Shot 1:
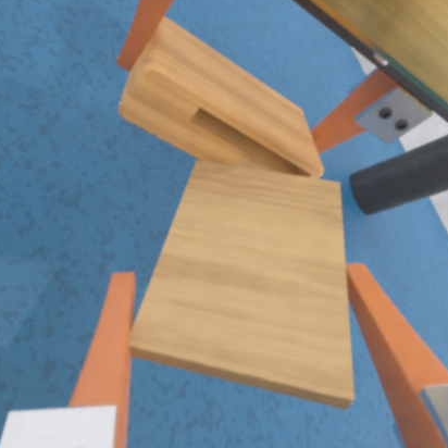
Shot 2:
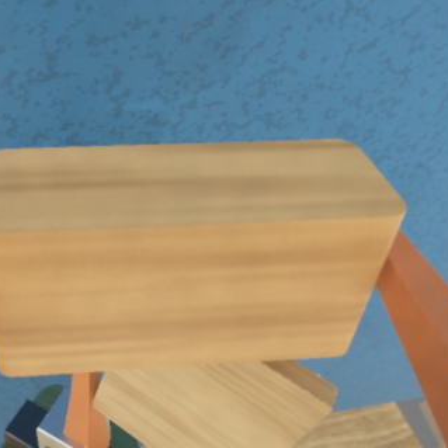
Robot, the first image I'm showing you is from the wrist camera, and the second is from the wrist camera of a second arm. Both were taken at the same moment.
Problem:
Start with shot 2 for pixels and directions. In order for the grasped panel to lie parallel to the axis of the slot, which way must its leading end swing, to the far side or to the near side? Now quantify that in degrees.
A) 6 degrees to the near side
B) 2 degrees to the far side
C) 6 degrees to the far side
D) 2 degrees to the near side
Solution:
B

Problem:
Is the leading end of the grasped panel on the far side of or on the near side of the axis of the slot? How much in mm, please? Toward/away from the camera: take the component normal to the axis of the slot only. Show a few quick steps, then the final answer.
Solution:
Shot 2: leading end at (234, 334), slot at (209, 336)
Shot 1: leading end at (264, 176), slot at (253, 149)
Let g be the gap along the axis, d the offset away from shot 2's camera, and s the offset to the right in shot 2
s ≈ 4.8 mm
In shot 2 it looks -1.7 mm out along the axis: 0.58 g - 0.81 d + 0.03 s = -1.7
In shot 1 it looks 9.1 mm out along the axis: 0.6 g + 0.73 d + 0.31 s = 9.1
Solving: g = 5.3 mm, d = 6.1 mm
=> far side, 6.1 mm

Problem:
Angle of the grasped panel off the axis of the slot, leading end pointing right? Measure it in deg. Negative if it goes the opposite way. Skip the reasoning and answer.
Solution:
12

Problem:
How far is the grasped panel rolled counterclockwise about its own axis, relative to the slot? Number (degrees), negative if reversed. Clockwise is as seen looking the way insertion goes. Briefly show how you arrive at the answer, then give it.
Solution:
Across its leading end, its midline runs from (144, 278) to (336, 397)
Matched to the slot, that would run from (133, 329) to (328, 338)
So it's rolled about 33° counterclockwise
=> 33
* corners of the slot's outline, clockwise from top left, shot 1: (199, 107), (311, 174), (299, 184), (189, 120)
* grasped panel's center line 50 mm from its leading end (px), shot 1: (242, 317)
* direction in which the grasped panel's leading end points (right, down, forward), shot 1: [0.23, -0.65, 0.72]
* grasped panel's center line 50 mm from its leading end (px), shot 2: (172, 427)
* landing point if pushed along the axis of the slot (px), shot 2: (238, 318)
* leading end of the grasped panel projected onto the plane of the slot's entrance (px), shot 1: (263, 166)

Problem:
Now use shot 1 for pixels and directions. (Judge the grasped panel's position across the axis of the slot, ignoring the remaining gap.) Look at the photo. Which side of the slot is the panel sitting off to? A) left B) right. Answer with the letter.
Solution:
B

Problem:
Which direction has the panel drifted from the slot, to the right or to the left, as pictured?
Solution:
It has drifted to the right.

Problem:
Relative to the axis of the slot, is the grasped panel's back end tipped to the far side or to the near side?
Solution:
near side

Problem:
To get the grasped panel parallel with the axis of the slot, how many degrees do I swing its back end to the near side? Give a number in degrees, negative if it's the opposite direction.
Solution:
-3
